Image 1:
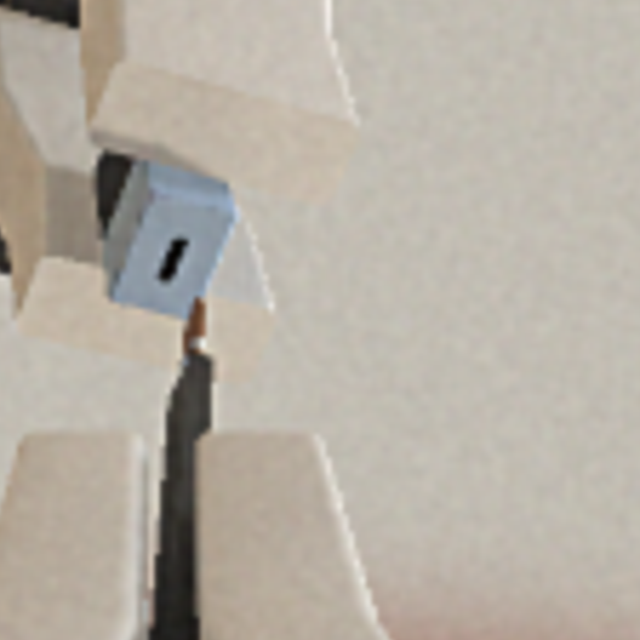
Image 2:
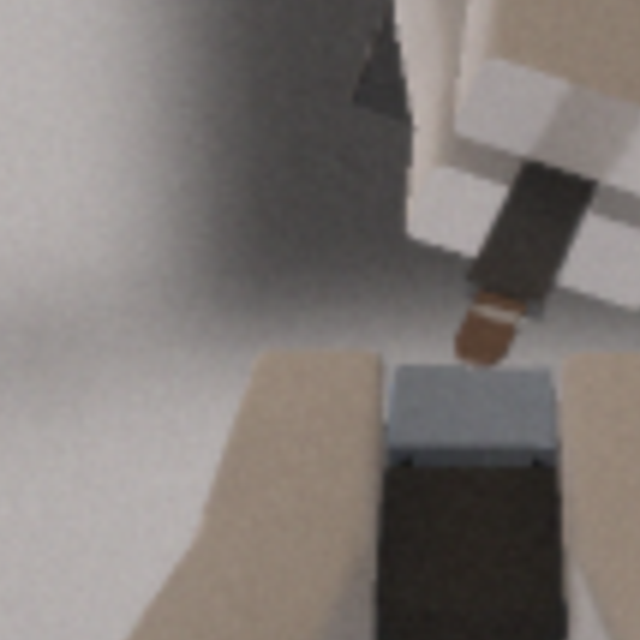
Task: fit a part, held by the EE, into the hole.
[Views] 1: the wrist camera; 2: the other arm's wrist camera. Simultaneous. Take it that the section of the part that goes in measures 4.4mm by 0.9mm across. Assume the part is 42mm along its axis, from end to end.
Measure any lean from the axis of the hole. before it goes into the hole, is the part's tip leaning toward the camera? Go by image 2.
no
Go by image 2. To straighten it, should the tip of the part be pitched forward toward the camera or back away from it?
The tip should be pitched forward toward the camera.
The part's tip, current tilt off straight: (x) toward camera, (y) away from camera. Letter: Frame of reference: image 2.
y
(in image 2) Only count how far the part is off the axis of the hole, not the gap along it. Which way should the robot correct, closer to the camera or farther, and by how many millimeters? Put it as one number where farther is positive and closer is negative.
-1 mm
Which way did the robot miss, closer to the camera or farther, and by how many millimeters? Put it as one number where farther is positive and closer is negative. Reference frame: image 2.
+1 mm
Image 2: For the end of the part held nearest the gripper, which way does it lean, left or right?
right
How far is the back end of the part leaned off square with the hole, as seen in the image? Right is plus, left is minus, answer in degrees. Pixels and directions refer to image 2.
18°
